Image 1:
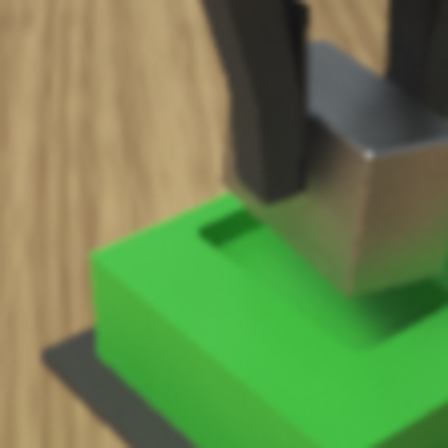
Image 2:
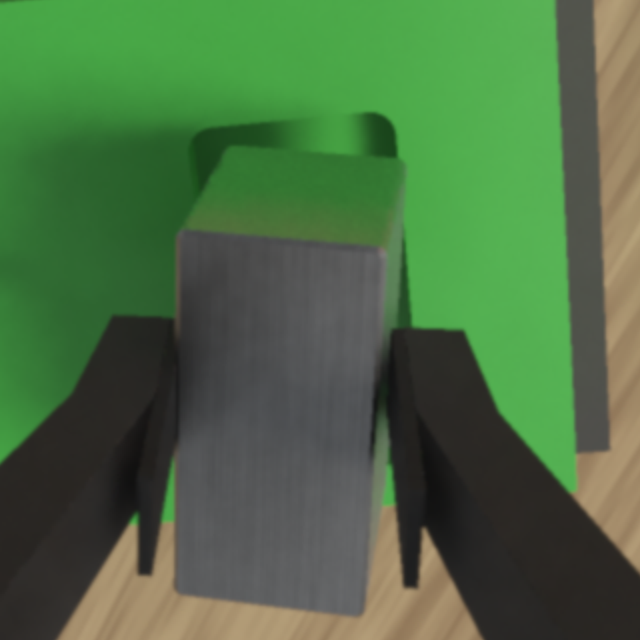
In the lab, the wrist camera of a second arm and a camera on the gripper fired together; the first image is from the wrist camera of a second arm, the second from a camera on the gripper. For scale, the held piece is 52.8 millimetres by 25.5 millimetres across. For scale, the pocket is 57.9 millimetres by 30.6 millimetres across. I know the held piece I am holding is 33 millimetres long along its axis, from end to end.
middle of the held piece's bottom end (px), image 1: (327, 228)
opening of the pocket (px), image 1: (322, 264)
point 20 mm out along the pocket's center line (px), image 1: (325, 189)
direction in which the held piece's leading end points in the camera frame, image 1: [-0.08, 0.87, 0.49]
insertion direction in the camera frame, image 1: [0.02, 0.82, 0.57]
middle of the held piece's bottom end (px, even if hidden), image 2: (308, 322)
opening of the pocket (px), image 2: (308, 302)
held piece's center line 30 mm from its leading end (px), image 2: (276, 422)
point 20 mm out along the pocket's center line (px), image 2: (308, 358)
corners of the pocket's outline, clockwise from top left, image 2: (185, 129), (394, 109), (423, 462), (230, 477)
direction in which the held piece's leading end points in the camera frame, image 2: [0.18, -0.36, 0.92]
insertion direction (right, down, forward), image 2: [0.05, -0.34, 0.94]
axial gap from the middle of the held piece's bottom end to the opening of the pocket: 11 mm
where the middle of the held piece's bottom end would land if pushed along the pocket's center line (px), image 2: (308, 293)
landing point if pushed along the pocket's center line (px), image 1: (326, 267)
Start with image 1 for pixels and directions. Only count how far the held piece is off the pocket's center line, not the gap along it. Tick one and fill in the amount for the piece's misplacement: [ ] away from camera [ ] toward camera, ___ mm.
Toward camera, 1 mm
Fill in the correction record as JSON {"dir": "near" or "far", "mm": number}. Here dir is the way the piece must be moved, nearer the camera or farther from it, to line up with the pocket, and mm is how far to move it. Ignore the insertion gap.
{"dir": "far", "mm": 1}
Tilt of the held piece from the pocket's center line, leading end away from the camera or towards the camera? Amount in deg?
towards, 6°
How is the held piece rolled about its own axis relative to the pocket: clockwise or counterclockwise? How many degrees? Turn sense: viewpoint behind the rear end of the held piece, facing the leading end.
clockwise, 8°
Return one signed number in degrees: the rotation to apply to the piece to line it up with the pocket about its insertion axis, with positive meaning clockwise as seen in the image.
-8
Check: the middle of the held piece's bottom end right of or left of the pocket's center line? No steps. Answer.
right
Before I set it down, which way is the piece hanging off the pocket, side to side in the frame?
Right
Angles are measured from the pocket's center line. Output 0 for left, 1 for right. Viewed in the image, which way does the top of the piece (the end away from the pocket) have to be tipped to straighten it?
0
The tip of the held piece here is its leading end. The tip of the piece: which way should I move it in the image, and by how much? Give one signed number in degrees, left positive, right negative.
-5°
